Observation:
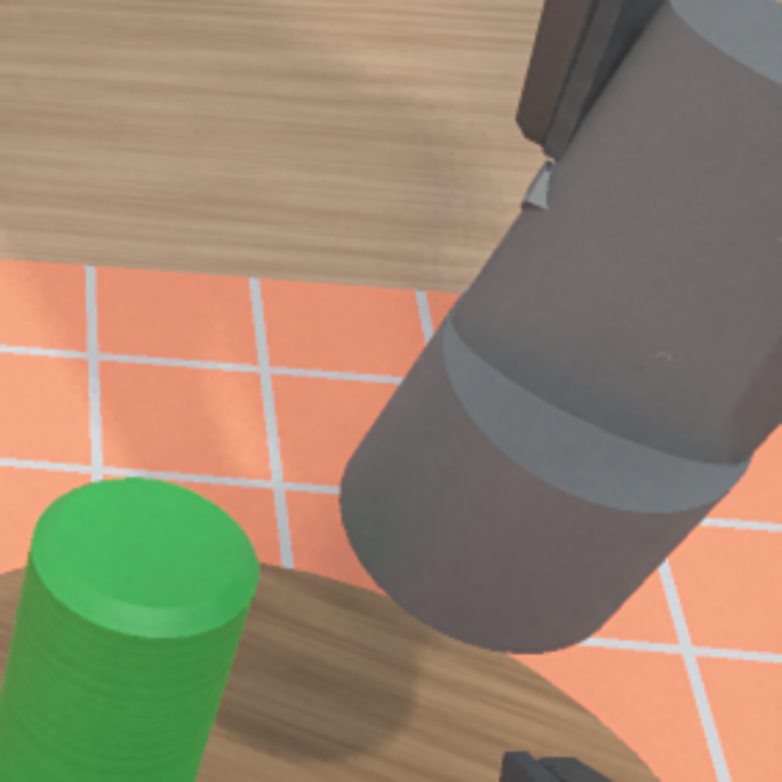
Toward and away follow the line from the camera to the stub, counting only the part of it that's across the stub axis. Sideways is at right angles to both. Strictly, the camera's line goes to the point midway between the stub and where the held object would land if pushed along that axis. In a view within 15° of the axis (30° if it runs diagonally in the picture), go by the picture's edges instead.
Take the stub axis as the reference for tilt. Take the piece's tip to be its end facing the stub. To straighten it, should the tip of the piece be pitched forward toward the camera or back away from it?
The tip should be pitched forward toward the camera.
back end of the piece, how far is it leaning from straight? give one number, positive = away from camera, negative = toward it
-5°
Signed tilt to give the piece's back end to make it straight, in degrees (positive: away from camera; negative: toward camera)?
+5°
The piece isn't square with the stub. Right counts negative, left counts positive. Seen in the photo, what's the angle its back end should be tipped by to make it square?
11°
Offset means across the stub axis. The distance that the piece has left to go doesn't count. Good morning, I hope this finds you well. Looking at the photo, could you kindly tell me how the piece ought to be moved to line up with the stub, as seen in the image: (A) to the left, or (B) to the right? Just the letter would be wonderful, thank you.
A
